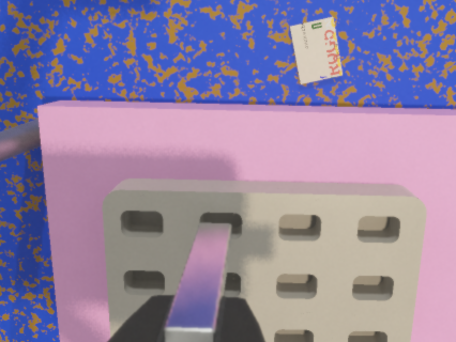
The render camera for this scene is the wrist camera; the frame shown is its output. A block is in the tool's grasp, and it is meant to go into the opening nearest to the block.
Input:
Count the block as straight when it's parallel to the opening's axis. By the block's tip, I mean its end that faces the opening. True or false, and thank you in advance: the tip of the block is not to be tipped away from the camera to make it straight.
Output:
False
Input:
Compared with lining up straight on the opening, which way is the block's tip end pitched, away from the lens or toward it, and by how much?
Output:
Toward the lens, 2.1°
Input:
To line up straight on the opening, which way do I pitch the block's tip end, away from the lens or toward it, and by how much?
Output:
Away from the lens, 2.1°
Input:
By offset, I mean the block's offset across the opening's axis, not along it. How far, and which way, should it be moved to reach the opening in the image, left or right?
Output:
2.2 mm right
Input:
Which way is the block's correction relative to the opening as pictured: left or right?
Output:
Right
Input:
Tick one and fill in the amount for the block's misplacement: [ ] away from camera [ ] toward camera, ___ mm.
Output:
Toward camera, 1.6 mm
